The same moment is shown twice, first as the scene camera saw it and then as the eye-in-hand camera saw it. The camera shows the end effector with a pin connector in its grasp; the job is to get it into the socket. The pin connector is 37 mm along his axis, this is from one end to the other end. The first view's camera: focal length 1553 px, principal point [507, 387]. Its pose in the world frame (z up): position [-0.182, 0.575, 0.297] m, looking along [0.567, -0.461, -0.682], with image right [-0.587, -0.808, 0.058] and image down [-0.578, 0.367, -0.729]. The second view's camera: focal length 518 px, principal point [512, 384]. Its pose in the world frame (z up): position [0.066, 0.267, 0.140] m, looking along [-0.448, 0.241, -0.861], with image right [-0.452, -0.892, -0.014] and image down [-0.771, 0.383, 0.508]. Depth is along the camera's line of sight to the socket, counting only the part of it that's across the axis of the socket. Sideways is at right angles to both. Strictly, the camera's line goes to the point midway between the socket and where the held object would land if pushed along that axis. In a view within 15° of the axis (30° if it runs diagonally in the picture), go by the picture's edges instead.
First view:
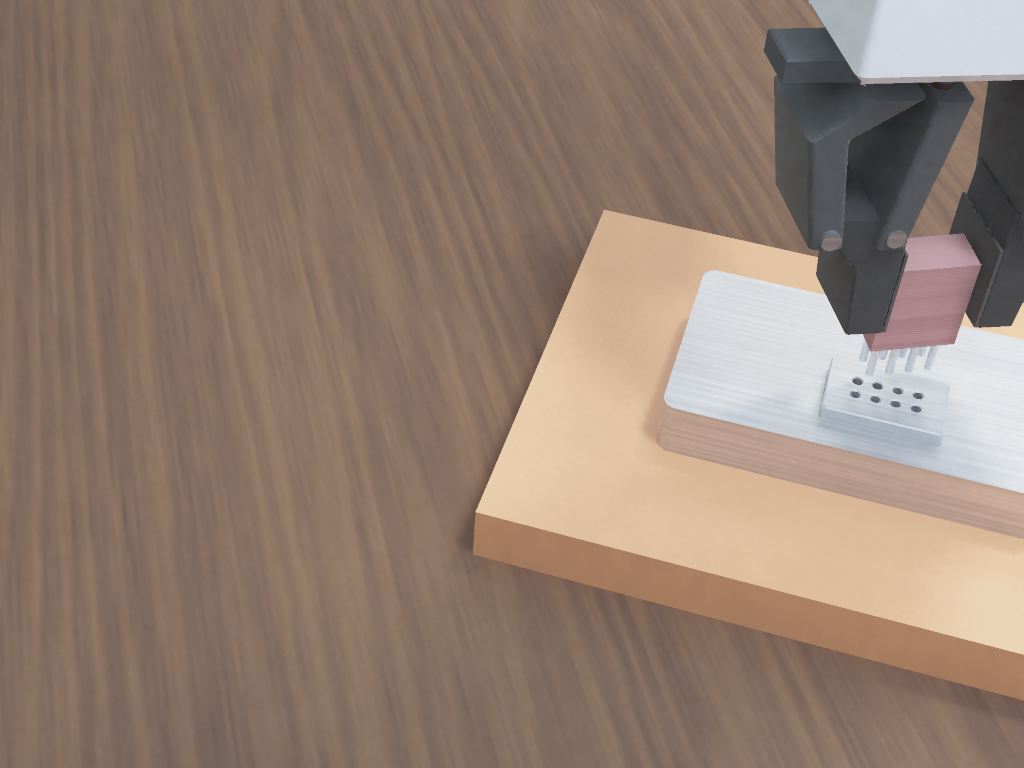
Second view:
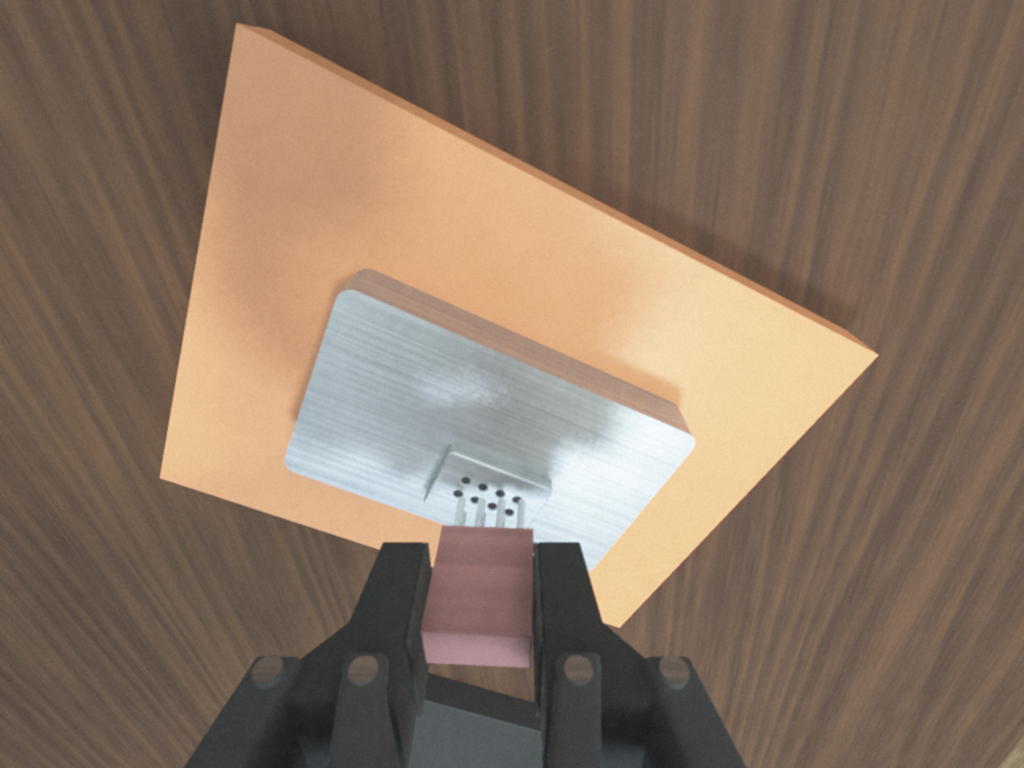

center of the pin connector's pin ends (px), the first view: [895, 363]
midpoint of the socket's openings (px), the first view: [886, 394]
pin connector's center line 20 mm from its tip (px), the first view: [913, 305]
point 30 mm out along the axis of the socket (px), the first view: [915, 302]
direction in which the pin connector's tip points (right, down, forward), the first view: [-0.03, 0.69, 0.73]
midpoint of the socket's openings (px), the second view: [487, 497]
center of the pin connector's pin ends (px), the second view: [492, 507]
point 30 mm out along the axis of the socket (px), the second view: [480, 591]
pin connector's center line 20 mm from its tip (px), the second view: [484, 575]
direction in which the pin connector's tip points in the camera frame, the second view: [0.05, -0.56, 0.83]
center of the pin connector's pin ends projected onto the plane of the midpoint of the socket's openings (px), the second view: [493, 488]
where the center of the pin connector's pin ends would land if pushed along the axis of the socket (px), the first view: [888, 384]

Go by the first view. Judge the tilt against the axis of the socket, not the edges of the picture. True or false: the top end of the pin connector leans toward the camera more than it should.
True

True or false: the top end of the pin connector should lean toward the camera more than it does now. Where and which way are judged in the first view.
False

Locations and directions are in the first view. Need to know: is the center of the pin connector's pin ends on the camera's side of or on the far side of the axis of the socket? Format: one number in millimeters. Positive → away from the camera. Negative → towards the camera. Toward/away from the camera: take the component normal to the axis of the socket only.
4

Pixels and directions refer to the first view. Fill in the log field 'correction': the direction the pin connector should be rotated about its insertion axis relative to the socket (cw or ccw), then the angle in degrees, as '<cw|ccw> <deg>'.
cw 26

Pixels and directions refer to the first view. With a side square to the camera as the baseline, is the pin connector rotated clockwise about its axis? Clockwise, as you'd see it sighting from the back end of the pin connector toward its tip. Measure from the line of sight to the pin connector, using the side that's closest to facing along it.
no

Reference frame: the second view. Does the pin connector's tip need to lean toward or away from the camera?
It needs to lean away from the camera.

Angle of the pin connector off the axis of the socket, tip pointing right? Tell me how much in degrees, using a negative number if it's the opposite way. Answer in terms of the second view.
2

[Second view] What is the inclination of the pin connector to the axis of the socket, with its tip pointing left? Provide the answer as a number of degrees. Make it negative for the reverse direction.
-2
